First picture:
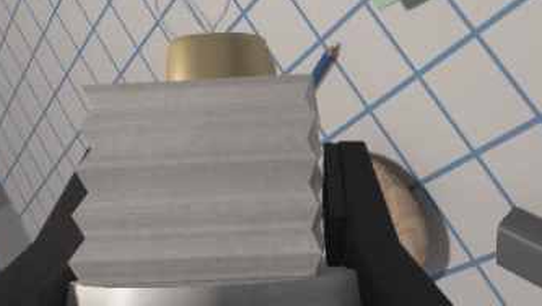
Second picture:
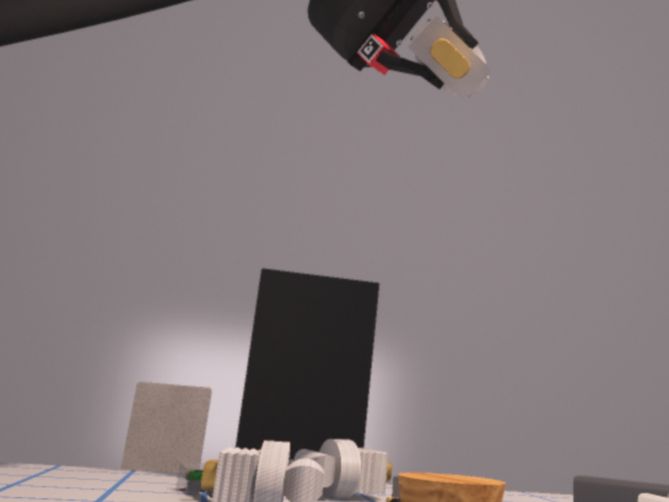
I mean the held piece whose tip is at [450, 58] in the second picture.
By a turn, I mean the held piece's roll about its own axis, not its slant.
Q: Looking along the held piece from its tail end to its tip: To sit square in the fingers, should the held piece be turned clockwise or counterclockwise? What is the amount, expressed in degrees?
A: Clockwise, 4 degrees
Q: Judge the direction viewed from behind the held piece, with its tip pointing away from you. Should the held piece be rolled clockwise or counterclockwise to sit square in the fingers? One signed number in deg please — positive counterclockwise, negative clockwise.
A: -4
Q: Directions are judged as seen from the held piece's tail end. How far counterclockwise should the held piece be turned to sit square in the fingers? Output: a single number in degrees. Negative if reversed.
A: -4
